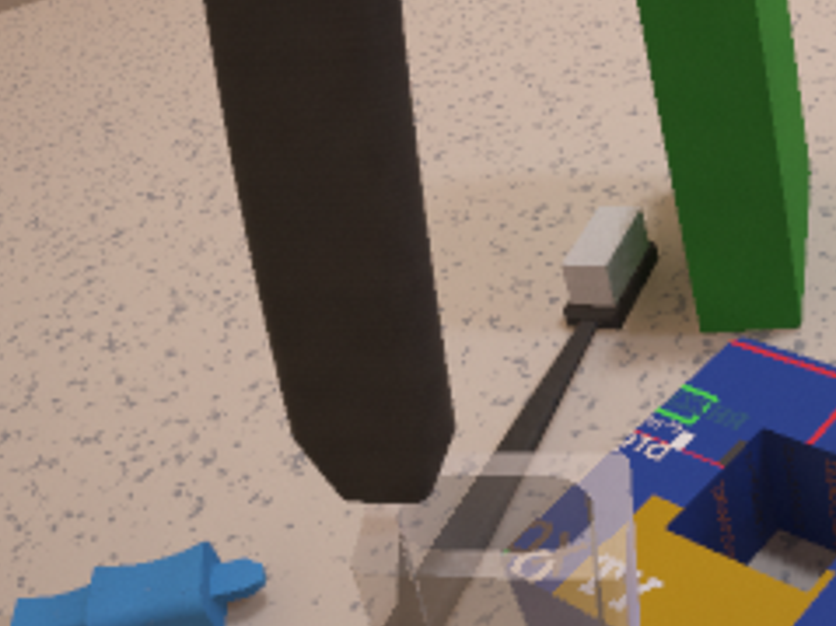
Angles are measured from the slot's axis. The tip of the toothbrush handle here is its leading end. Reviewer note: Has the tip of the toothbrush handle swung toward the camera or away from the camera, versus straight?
The tip has swung 3° toward the camera.

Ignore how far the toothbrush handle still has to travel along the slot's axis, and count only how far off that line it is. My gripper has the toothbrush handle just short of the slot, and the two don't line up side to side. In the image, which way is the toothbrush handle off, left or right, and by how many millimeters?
Left, 5.3 mm

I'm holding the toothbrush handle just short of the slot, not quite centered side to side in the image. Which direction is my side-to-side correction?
Rightward.

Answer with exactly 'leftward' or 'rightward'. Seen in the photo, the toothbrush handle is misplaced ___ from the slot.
leftward
